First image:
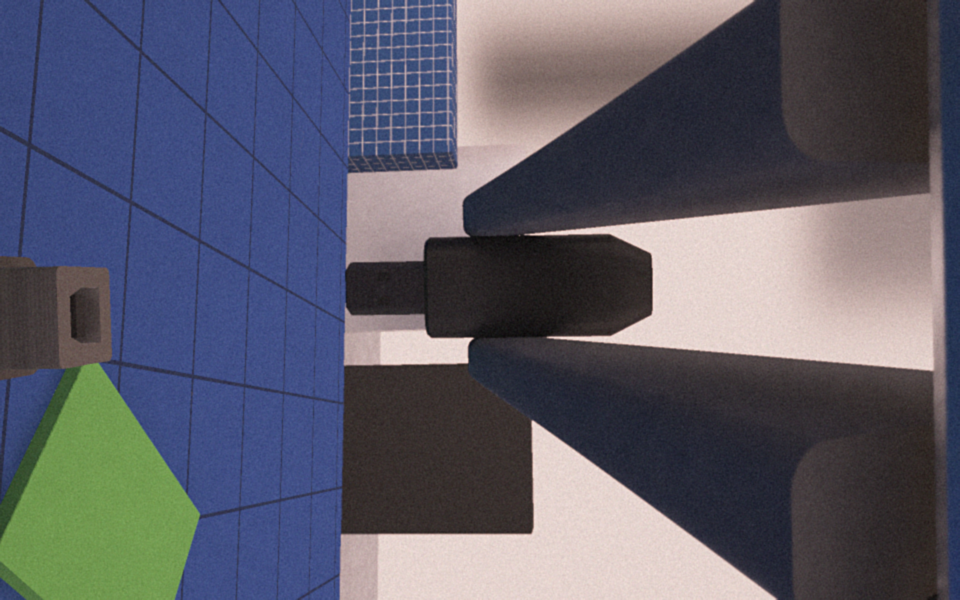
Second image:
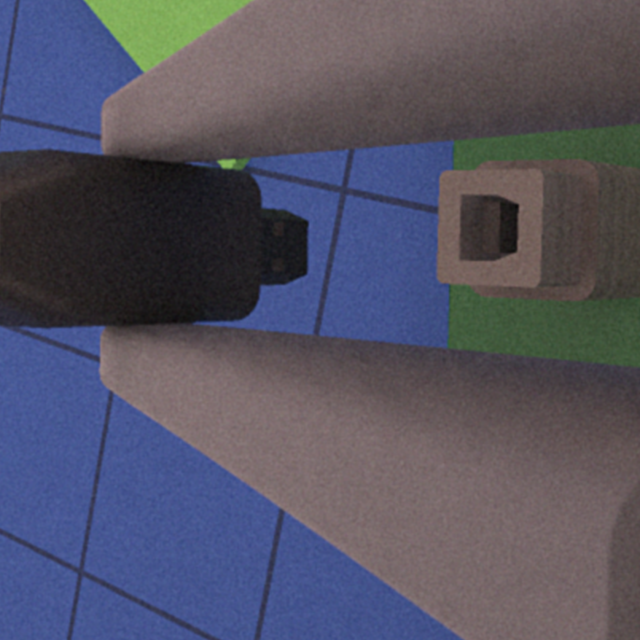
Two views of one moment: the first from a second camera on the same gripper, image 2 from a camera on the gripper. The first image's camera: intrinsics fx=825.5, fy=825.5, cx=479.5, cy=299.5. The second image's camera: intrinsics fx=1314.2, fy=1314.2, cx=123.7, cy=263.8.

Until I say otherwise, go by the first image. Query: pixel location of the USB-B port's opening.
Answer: (85, 315)
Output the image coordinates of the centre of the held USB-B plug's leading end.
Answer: (350, 288)
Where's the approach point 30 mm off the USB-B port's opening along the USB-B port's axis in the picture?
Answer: (282, 311)
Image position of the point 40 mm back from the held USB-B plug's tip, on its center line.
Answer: (618, 284)
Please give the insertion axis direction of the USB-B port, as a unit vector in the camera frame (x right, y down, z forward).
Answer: [-1.00, 0.02, 0.09]
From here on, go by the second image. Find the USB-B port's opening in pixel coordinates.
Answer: (488, 227)
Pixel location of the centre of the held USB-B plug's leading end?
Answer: (280, 247)
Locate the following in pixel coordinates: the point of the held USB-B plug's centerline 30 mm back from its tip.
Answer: (88, 240)
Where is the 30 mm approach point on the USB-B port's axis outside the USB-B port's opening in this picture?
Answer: (368, 222)
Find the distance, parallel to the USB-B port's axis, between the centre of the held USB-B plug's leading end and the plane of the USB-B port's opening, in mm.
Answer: 39 mm
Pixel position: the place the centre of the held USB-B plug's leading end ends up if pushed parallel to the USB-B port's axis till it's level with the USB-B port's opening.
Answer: (448, 250)
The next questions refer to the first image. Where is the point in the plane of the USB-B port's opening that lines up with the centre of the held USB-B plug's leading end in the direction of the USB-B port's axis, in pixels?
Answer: (104, 295)
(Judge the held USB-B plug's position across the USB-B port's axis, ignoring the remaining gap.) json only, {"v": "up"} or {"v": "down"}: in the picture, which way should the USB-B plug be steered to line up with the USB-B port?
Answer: {"v": "down"}
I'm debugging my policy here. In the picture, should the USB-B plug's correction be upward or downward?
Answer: Downward
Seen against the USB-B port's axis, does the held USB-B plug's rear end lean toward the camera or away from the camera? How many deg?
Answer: away, 0.9°
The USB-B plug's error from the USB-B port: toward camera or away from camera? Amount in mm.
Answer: Away from camera, 5 mm.
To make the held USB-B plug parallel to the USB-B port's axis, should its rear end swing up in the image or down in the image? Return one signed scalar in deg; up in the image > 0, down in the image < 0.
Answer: +0.6
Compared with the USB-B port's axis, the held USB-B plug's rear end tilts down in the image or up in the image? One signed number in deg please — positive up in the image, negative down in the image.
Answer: -0.6
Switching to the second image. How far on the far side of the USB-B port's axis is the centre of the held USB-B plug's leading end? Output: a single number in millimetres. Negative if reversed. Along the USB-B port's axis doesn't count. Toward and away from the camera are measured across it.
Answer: +5
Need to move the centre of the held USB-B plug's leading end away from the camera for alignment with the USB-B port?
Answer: no
